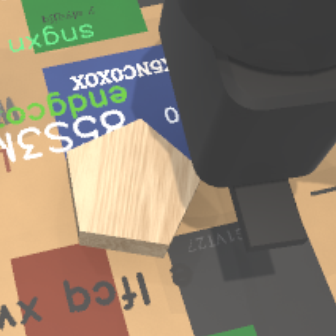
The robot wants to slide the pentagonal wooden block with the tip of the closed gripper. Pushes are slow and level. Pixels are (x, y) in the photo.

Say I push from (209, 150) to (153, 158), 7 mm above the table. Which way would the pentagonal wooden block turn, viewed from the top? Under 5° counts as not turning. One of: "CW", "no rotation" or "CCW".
CCW
